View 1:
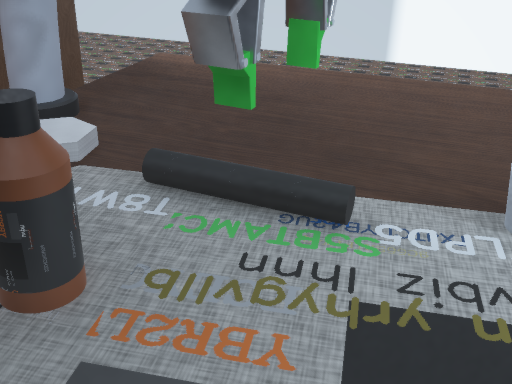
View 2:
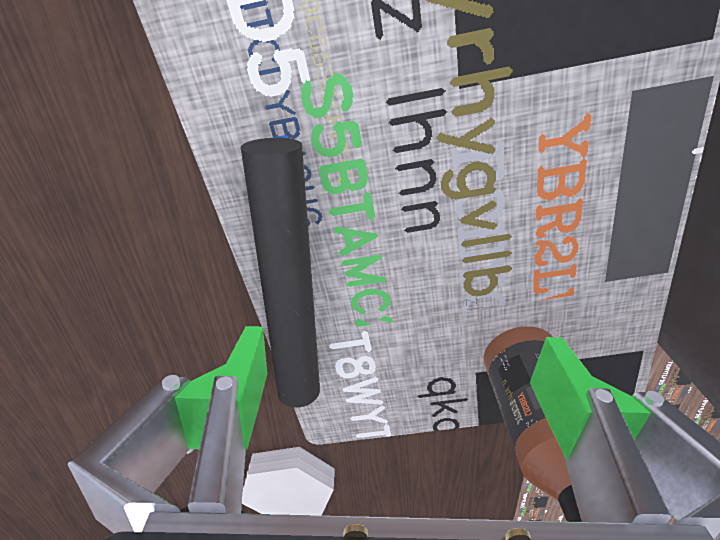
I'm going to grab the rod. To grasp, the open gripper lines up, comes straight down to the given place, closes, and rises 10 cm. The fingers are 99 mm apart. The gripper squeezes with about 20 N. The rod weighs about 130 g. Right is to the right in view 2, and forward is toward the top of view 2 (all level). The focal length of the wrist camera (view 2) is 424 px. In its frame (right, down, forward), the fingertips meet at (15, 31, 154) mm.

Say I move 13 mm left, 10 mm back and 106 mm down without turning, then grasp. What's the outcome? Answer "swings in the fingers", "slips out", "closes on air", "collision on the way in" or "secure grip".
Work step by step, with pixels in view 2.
Open fingertips: (279, 238) and (447, 245)
Their height above the table: 17 mm
Way in: a finger hits the rod at (274, 232).
Answer: collision on the way in

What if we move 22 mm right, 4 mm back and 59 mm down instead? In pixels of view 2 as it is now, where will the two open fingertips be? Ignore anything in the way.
(335, 273) and (538, 281)

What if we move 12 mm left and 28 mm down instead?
(249, 305) and (486, 314)

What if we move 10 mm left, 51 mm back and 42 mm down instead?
(273, 369) and (467, 376)

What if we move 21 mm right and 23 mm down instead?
(328, 311) and (568, 320)

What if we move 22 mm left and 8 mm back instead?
(209, 368) and (475, 377)

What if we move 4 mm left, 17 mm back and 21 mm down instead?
(269, 347) and (501, 355)

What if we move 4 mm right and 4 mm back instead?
(278, 360) and (546, 369)

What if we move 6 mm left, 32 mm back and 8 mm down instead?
(262, 394) and (499, 402)
